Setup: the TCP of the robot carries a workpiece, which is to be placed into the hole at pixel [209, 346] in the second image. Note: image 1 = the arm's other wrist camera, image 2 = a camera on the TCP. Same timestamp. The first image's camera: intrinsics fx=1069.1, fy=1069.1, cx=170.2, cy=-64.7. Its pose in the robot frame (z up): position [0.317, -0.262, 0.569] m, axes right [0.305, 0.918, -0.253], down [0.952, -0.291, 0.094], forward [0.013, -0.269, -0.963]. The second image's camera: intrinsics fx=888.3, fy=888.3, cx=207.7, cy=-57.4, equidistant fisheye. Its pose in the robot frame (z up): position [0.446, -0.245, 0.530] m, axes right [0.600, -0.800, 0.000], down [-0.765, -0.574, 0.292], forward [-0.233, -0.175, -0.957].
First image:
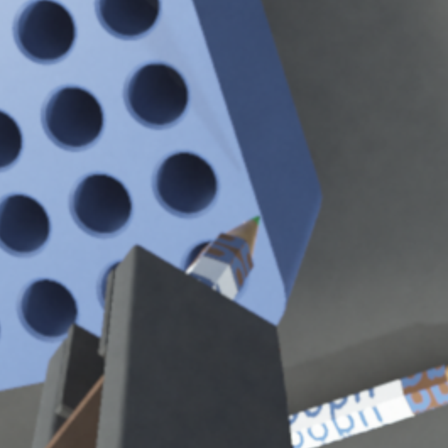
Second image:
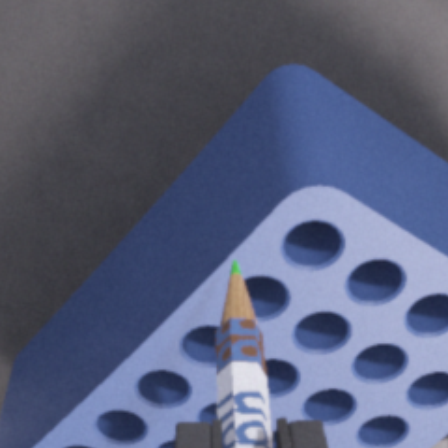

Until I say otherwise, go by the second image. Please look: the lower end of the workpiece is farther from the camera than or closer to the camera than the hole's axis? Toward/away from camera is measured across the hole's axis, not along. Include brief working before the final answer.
The second image: leading end at (234, 261), hole at (209, 346)
The first image: leading end at (257, 217), hole at (156, 95)
Let g be the gap along the axis, d the offset away from the second image's camera, and s the offset to the right in the second image
s ≈ 5.2 mm
In the second image it looks -16.0 mm out along the axis: 0.68 g + 0.73 d - 0.02 s = -16.0
In the first image it looks 26.3 mm across the axis (down is positive): -0.97 d + 0.23 s = 26.3
Solving: g = 4.4 mm, d = -25.9 mm
So: closer

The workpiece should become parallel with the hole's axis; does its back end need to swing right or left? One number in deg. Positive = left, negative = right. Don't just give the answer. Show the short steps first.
Leading end at (234, 261)
30 mm back along its center line: (242, 382)
If it were straight, that would be at (239, 374)
The difference has a component of 2.4 px right
At about 6.4 px/mm, that's 2.4 / 6.4 = 0.4 mm
Its back end leans asin(0.4 / 30) = 1° that way, so its leading end points left
So: 1

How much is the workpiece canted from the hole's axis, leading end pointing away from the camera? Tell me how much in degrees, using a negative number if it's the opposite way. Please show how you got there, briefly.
If it were straight, the workpiece would be seen about 38° from end-on
It's seen about 41° from end-on
Its back end leans 41 - 38 = 3° farther from the camera, so its leading end points closer to the camera
So: -3
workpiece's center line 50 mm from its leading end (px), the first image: (163, 348)
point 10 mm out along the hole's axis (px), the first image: (140, 109)
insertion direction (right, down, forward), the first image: [0.25, -0.09, 0.96]
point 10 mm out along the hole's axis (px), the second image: (209, 380)
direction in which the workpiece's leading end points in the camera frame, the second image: [-0.01, -0.35, 0.94]
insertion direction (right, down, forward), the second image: [0.00, -0.29, 0.96]
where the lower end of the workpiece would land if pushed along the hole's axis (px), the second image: (234, 247)
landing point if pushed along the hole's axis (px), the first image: (262, 208)
